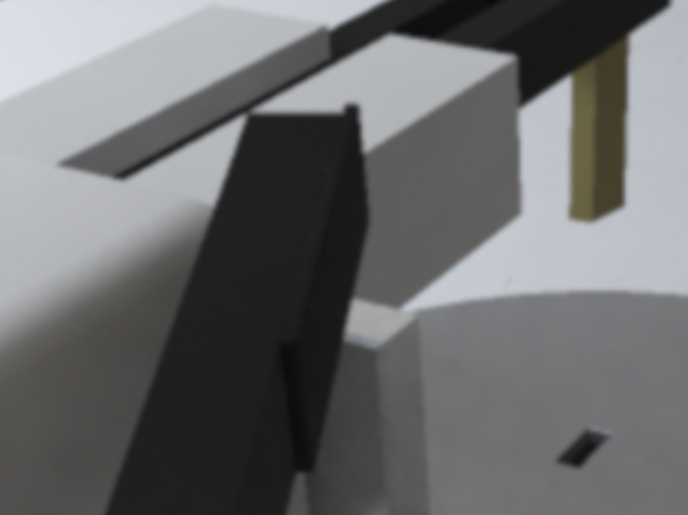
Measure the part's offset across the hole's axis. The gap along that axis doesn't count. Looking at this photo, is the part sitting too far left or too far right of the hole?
It's sitting too far right.
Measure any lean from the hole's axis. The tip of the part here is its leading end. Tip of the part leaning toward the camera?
Yes
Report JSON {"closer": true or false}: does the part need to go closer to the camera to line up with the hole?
{"closer": true}
